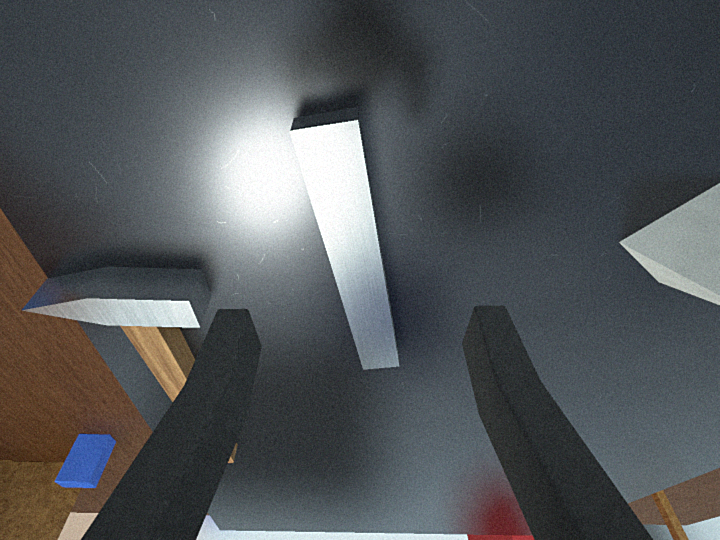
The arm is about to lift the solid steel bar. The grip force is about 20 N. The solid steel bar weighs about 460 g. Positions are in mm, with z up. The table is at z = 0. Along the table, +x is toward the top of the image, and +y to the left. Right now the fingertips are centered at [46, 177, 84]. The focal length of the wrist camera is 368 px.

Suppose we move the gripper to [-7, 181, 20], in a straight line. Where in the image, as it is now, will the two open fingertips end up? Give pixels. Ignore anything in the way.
[293, 287] and [414, 285]

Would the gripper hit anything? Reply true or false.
false
